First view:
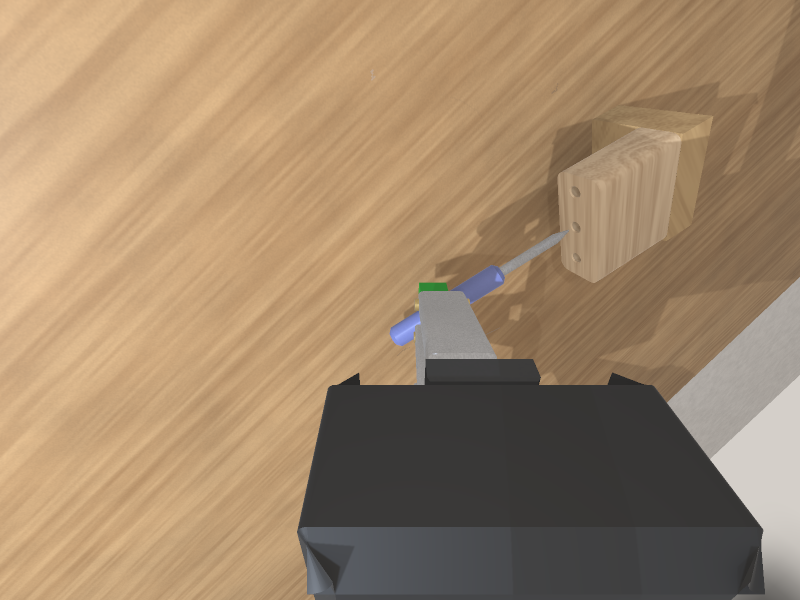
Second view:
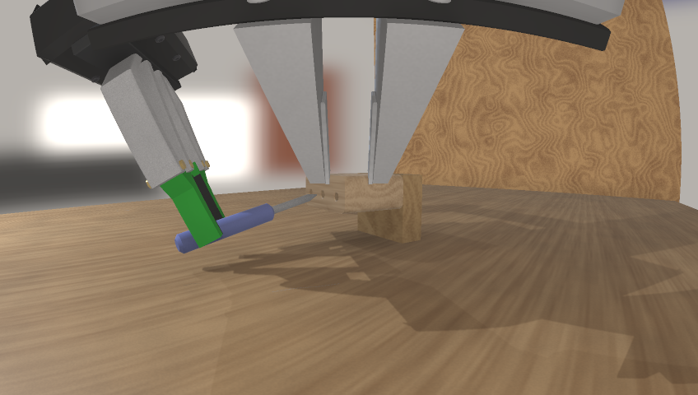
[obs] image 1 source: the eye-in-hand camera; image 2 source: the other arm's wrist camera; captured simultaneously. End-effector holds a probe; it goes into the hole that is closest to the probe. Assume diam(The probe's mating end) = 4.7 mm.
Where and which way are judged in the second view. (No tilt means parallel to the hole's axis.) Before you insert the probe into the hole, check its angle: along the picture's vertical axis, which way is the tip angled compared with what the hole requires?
Up
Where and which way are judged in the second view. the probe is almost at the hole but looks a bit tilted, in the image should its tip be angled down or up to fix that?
its tip should be angled down.
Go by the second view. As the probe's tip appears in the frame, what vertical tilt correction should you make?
Tip tilted down
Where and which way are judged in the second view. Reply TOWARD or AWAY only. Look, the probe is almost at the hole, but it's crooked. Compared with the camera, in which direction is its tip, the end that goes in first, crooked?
AWAY
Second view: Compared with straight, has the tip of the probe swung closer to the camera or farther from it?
farther
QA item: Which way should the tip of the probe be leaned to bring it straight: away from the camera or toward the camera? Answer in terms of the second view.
The tip should be leaned 11.0° toward the camera.
